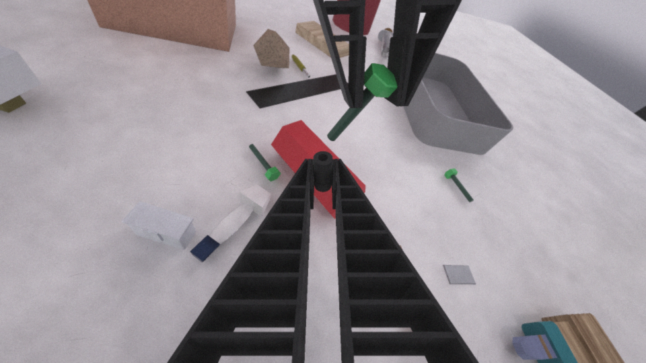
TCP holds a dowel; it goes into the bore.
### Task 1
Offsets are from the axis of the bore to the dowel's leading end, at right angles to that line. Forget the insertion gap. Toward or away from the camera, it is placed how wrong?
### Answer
Too far away from the camera

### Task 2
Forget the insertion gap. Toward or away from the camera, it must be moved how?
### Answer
Toward the camera

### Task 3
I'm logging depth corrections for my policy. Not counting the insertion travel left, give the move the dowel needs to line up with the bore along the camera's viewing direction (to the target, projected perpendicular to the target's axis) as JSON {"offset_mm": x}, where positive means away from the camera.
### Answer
{"offset_mm": -5}

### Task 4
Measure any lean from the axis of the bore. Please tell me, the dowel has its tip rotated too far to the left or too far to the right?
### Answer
Too far to the left.

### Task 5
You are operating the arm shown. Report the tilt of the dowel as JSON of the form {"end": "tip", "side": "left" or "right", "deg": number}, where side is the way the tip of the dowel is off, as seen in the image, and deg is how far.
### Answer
{"end": "tip", "side": "left", "deg": 28.7}

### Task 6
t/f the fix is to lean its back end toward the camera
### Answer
false

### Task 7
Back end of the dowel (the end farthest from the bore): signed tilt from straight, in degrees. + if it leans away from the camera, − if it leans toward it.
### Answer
-8.1°

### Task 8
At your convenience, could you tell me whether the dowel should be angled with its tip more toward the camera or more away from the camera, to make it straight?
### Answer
Toward

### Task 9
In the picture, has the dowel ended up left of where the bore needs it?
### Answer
No
